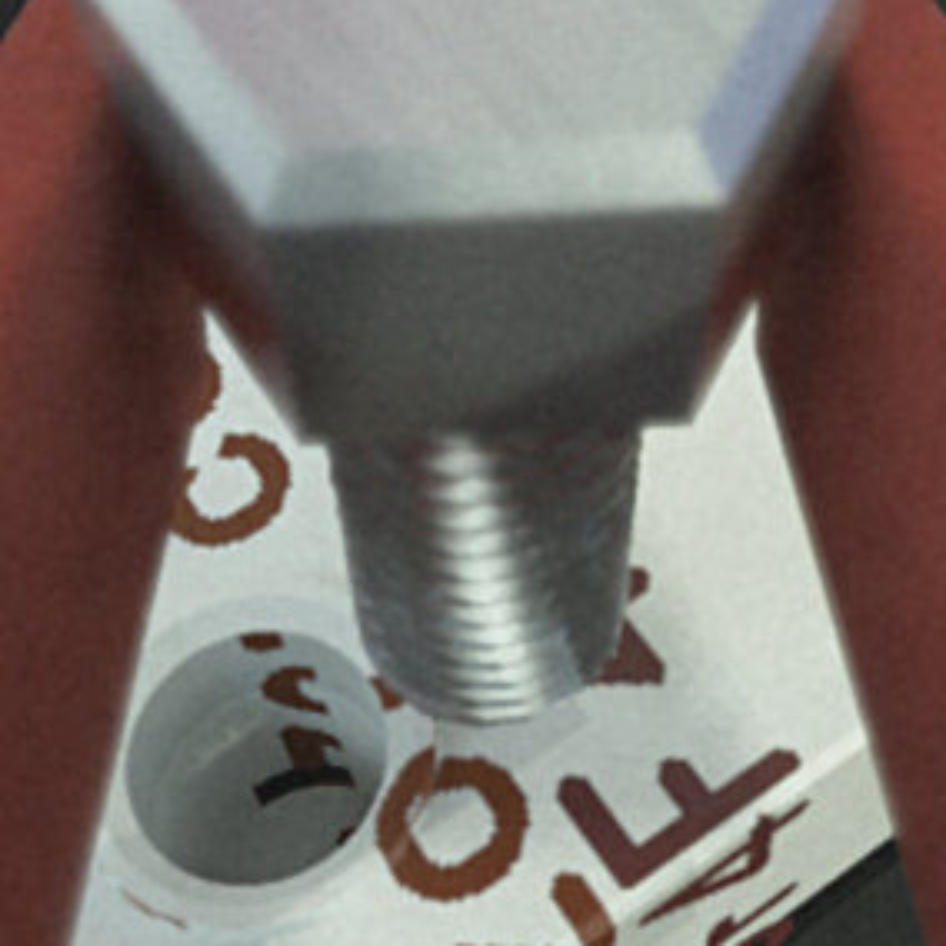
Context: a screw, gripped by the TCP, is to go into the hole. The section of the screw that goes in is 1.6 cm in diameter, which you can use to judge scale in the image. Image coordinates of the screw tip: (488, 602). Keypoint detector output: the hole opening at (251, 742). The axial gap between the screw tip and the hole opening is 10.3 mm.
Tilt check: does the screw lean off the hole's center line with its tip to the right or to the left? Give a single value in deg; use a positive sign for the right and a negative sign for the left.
-3
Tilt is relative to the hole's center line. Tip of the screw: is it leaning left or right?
Left.
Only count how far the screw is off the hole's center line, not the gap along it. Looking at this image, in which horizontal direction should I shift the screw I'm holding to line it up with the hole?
To the left.
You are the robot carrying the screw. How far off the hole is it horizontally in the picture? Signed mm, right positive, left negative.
+15.9 mm
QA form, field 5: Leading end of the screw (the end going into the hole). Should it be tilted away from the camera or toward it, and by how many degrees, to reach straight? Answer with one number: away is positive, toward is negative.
-2°
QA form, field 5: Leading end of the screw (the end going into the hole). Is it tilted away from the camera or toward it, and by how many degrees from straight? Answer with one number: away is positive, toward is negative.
2°
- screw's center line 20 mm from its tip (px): (484, 428)
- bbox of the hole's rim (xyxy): [119, 618, 384, 876]
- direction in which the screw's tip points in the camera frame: [0.01, 0.59, 0.81]
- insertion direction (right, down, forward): [0.08, 0.61, 0.79]
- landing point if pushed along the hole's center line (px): (502, 676)
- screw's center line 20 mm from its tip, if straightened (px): (457, 421)
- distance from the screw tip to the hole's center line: 15.9 mm
